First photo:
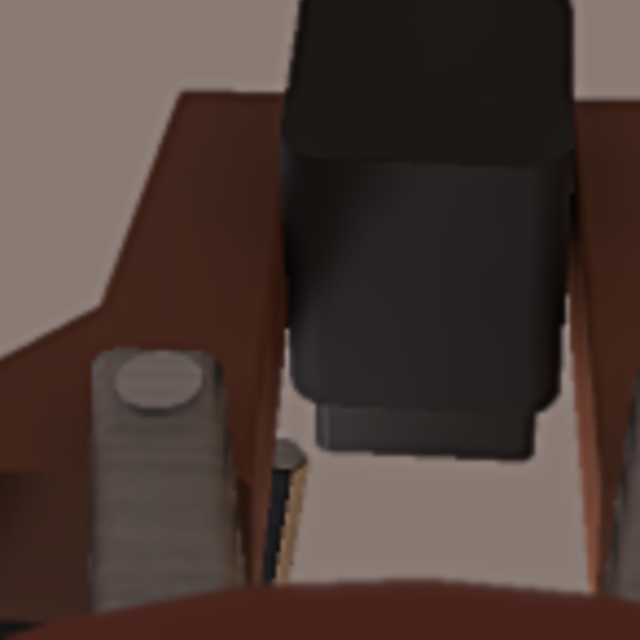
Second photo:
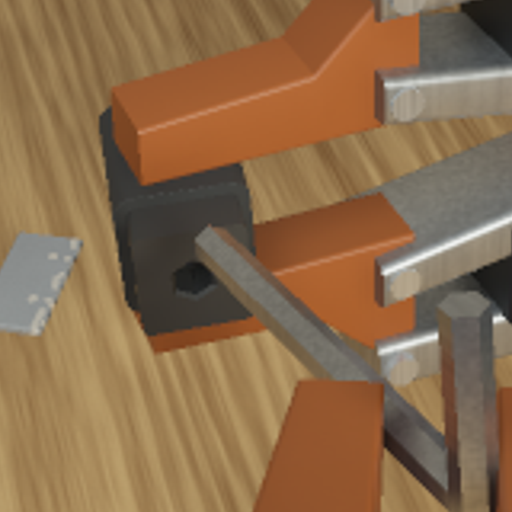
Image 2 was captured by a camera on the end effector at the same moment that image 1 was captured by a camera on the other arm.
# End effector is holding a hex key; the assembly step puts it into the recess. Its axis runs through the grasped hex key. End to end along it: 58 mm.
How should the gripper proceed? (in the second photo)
Tilt the hex key's rear end 17 degrees to the left and 7 degrees away from the viewer, pivoting on its tip. Shift the hex key 3 mm to the left and 10 mm away from the viewer. Then guide it straight in.
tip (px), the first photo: [278, 452]
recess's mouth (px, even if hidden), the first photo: [429, 373]
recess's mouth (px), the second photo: [194, 280]
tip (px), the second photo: [209, 242]
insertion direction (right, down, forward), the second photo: [-0.23, -0.49, 0.84]
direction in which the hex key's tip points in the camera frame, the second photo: [-0.49, -0.30, 0.82]
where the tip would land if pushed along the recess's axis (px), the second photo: [201, 208]
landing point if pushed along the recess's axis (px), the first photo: [275, 386]
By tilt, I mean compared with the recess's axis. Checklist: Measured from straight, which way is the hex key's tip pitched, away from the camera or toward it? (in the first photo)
The tip is pitched 16° away from the camera.
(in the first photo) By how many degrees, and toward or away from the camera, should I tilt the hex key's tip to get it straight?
16 degrees, toward the camera.
